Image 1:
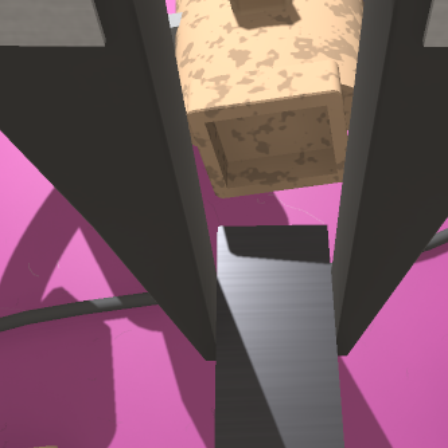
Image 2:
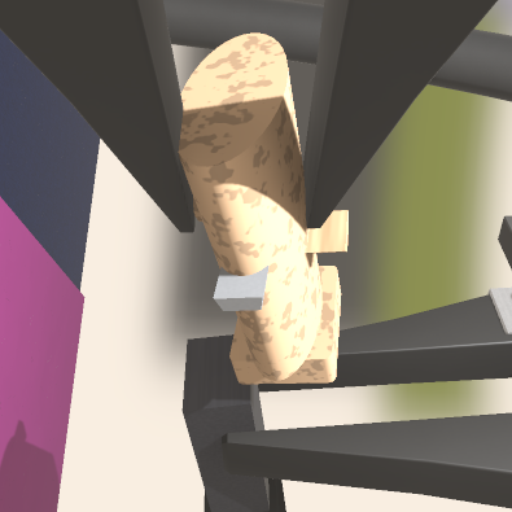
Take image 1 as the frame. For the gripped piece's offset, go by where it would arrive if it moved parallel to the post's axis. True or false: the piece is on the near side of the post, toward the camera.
True

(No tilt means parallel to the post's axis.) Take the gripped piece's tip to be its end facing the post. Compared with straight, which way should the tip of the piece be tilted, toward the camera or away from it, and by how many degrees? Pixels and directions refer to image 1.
Away from the camera, 5°

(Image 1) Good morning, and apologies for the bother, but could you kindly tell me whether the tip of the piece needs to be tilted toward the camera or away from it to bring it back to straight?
Away

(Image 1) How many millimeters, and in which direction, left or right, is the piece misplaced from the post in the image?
0.8 mm, right

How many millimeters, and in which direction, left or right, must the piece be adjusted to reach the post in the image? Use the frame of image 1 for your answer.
0.8 mm, left

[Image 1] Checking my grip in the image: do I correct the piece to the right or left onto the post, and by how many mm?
Left, 0.8 mm
